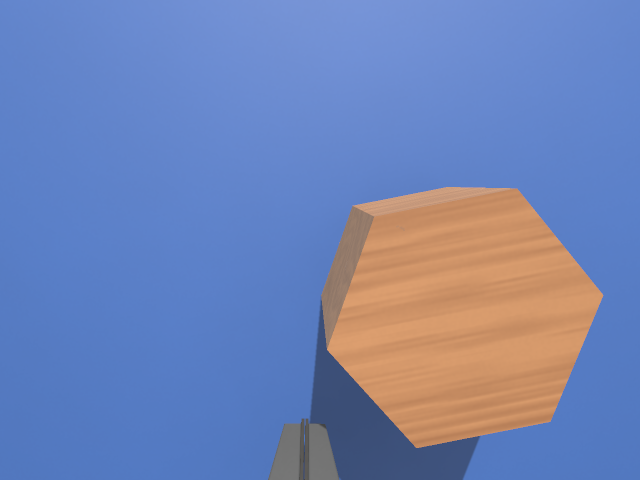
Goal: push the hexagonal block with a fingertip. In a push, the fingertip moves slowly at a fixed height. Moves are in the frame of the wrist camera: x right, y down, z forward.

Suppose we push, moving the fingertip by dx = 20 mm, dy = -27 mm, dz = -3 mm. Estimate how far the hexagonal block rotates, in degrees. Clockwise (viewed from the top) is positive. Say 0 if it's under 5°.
0

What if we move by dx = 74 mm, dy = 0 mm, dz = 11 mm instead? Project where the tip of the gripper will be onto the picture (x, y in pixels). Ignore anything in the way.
(582, 426)
